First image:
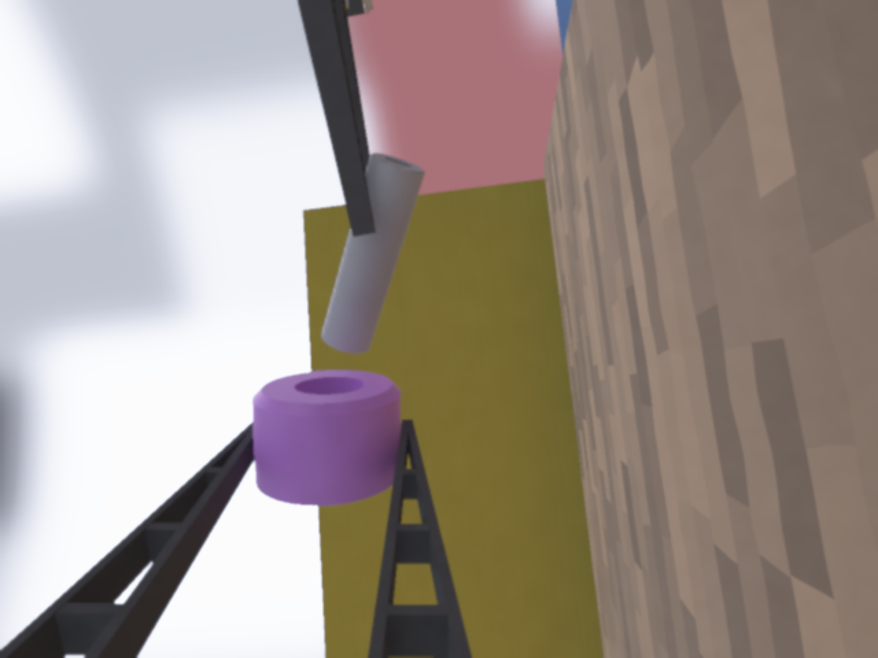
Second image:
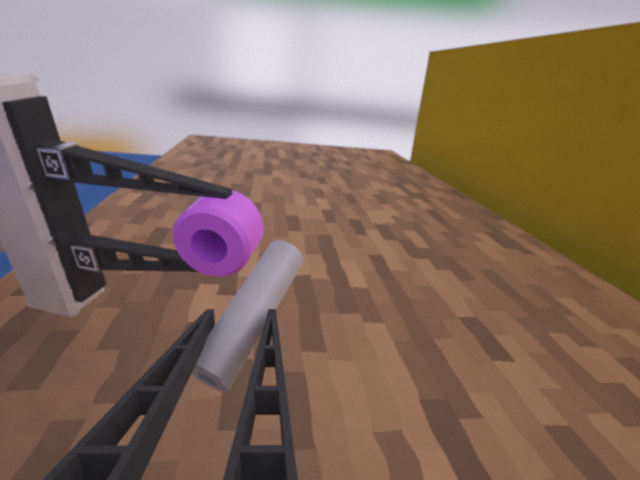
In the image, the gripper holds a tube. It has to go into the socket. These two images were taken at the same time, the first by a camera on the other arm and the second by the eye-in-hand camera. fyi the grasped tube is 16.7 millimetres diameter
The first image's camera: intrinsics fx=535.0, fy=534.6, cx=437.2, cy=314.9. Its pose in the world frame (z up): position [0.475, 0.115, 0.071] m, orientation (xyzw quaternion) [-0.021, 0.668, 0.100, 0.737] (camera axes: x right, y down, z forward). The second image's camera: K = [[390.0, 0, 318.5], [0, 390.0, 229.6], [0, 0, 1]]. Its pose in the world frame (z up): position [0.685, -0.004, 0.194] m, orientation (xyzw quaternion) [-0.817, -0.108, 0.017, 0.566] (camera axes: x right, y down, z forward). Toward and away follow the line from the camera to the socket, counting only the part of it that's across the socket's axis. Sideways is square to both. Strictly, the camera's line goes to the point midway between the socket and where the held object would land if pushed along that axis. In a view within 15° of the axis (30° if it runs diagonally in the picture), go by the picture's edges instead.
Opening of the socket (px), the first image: (330, 385)
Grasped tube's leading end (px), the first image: (346, 340)
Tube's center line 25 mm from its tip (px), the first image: (365, 272)
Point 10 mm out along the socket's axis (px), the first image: (329, 347)
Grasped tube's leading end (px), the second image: (286, 253)
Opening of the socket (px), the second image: (208, 246)
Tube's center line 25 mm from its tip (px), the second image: (258, 297)
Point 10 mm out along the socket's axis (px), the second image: (199, 257)
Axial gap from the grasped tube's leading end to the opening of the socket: 5 mm
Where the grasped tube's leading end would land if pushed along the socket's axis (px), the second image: (289, 247)
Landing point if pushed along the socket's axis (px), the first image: (346, 355)
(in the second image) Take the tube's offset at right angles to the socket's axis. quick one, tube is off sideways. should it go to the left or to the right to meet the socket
to the left
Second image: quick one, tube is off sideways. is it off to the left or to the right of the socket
to the right
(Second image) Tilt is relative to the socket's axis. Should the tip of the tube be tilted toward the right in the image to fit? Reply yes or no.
no
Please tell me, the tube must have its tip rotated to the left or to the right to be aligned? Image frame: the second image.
To the left.
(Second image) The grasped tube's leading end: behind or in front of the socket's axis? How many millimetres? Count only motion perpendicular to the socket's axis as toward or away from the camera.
In front, 23 mm
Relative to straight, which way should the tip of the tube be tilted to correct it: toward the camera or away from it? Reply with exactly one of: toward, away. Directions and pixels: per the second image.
away
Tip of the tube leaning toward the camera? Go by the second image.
Yes
